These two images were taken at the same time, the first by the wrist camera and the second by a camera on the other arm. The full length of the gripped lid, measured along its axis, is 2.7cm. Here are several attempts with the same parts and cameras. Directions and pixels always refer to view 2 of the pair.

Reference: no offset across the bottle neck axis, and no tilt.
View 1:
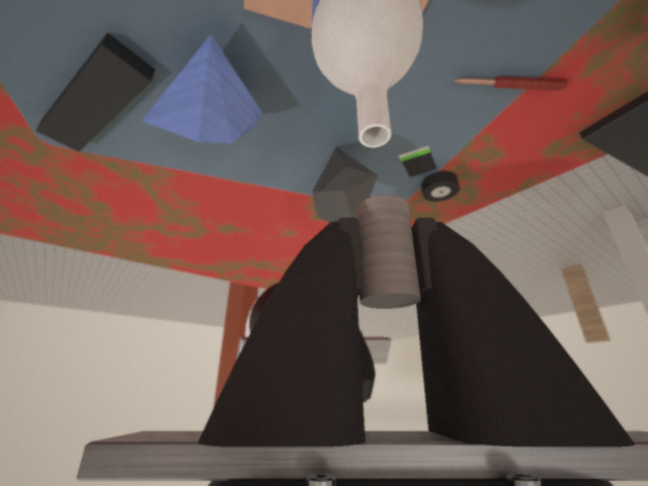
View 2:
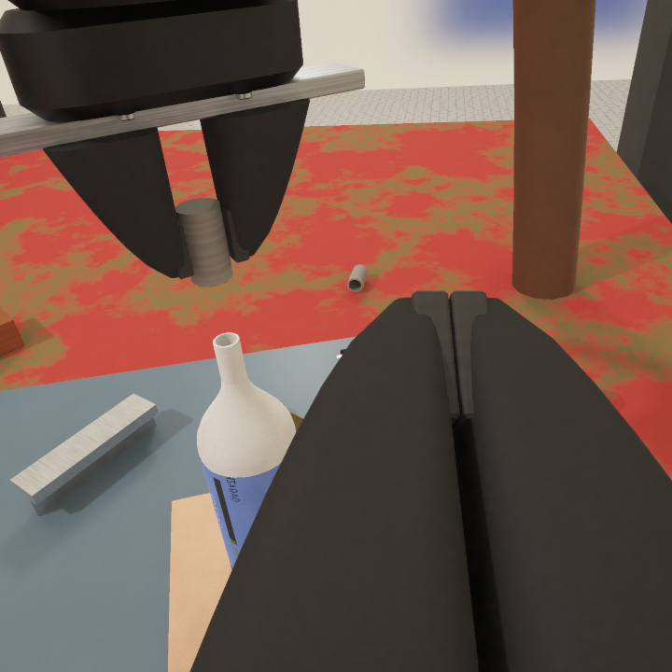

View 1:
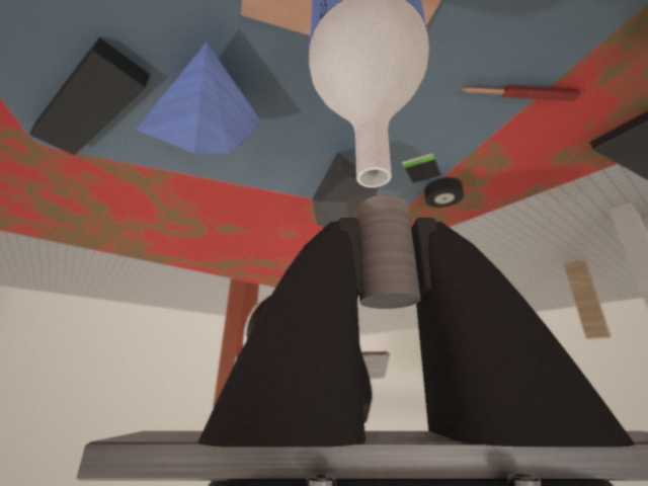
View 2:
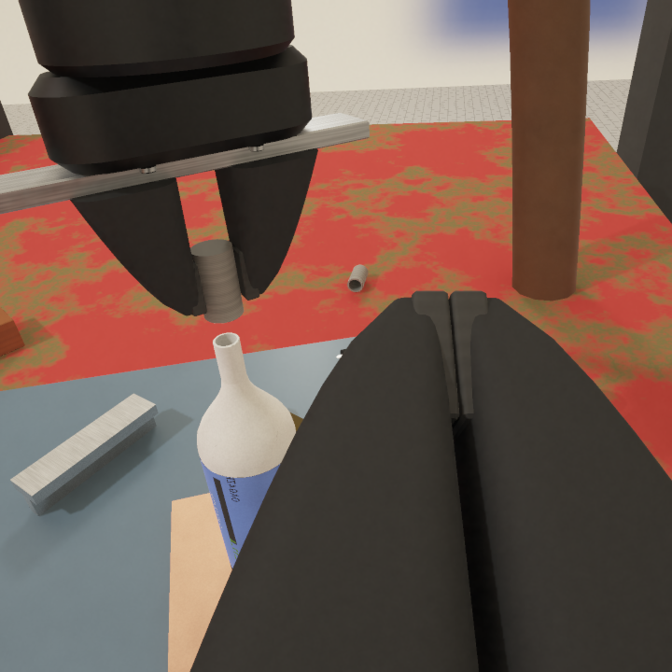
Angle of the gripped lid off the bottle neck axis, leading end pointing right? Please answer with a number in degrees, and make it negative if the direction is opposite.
0

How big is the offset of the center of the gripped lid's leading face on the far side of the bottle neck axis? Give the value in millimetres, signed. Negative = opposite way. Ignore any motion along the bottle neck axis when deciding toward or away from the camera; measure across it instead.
1

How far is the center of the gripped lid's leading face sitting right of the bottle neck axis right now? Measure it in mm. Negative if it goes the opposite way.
1

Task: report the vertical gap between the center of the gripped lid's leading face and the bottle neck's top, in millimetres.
11 mm

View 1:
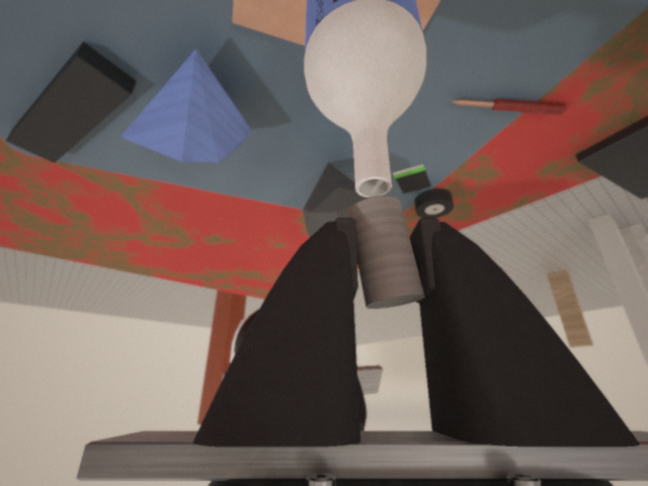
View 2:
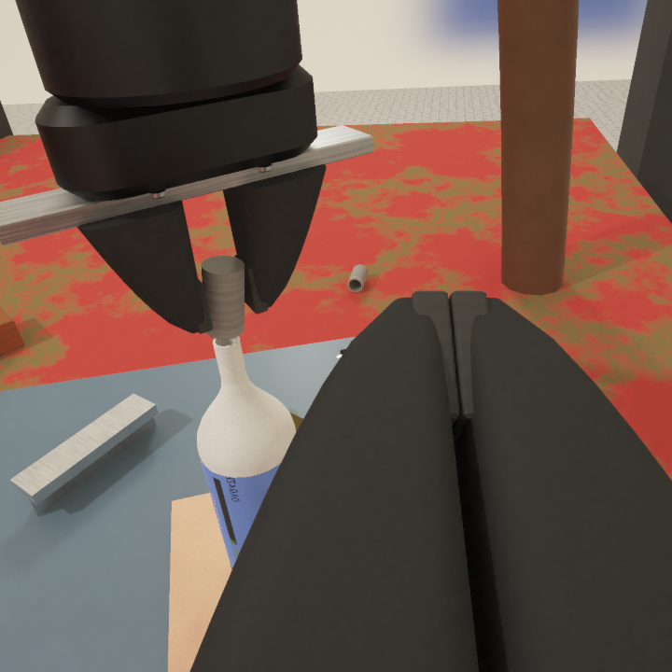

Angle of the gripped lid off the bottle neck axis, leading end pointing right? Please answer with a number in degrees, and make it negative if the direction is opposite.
-9

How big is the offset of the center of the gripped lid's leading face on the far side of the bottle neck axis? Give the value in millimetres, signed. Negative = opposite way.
-2

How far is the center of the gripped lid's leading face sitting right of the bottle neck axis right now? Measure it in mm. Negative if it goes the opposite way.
0

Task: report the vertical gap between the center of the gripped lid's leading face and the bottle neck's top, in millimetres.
6 mm

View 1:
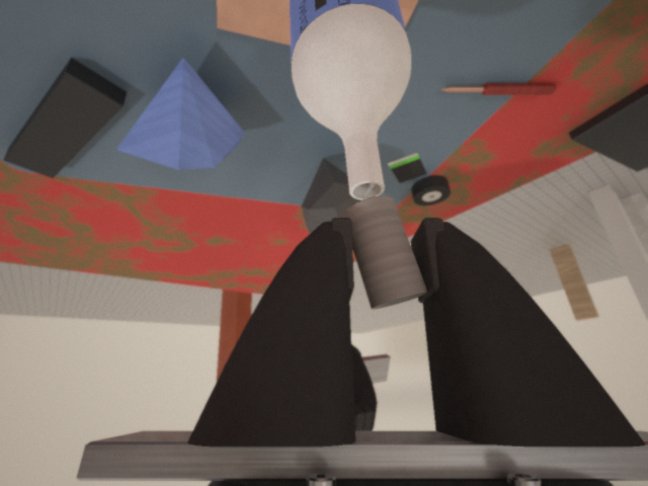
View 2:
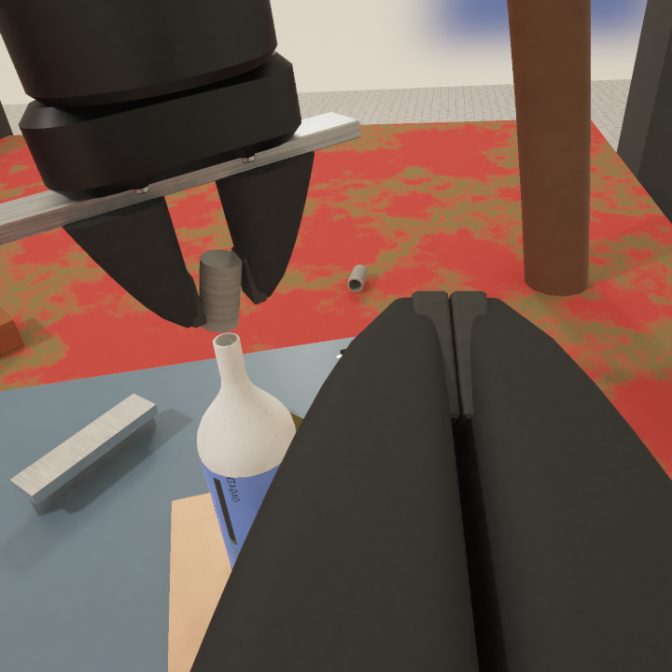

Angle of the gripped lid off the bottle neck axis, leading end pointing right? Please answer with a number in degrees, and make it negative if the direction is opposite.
-12

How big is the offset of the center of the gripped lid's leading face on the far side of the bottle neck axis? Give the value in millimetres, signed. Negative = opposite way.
2

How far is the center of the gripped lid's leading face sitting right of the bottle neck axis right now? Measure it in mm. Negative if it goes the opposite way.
-1

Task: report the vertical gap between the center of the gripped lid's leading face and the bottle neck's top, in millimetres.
7 mm

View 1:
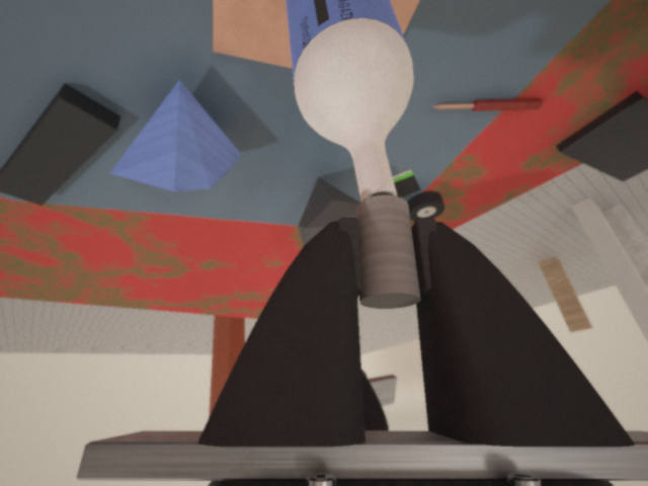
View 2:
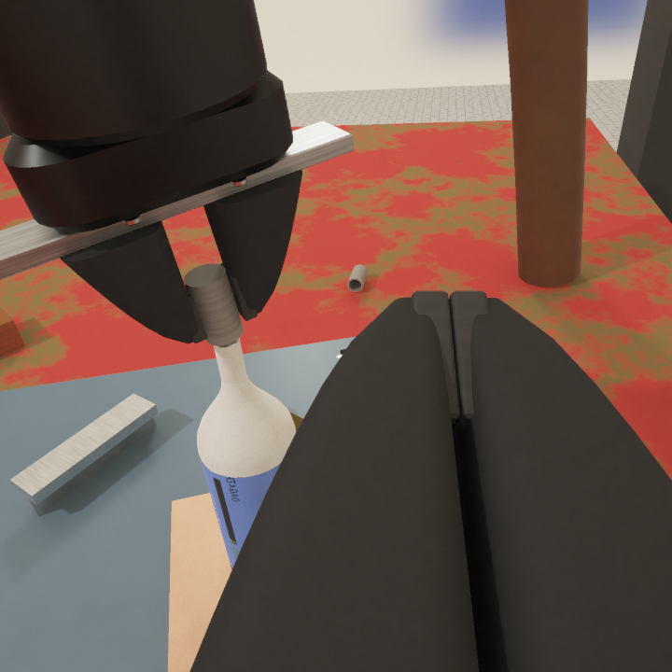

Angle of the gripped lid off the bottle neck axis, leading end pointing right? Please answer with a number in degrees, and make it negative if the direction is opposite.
5

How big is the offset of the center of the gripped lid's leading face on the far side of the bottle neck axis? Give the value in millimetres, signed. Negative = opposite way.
0

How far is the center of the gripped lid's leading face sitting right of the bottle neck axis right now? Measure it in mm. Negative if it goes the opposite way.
0

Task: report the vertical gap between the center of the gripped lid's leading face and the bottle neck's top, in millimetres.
3 mm

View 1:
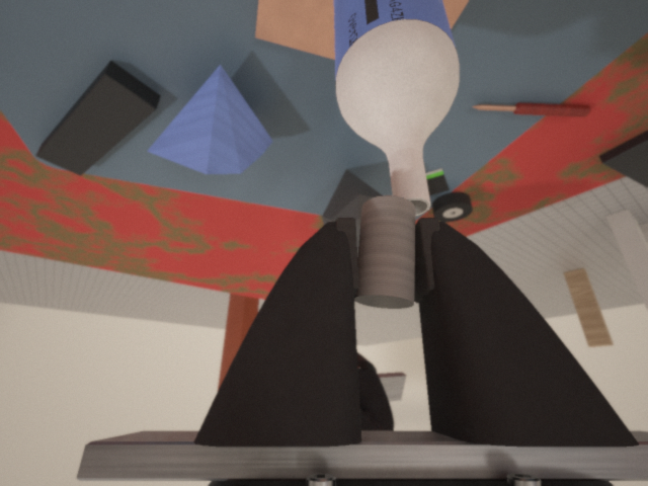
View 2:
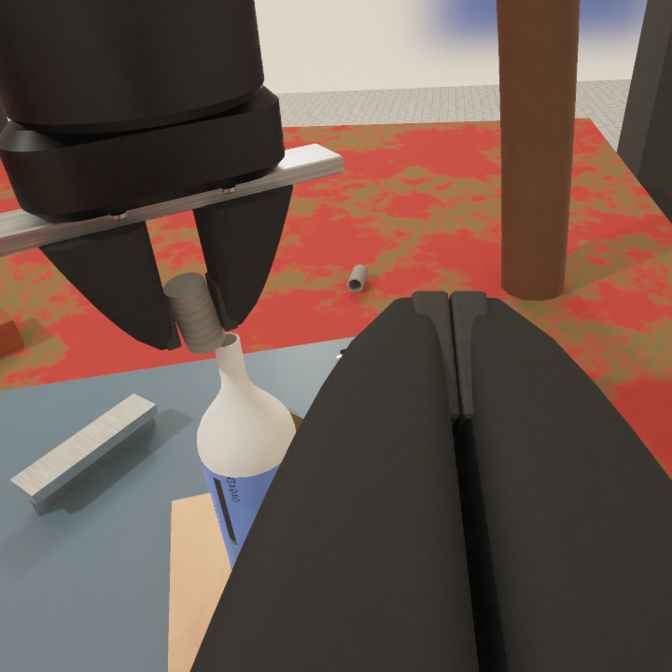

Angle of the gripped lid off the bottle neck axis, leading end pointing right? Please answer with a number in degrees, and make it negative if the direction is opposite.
6

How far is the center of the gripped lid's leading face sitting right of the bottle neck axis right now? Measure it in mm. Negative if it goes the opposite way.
-7

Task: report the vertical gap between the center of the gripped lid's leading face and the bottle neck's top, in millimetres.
1 mm
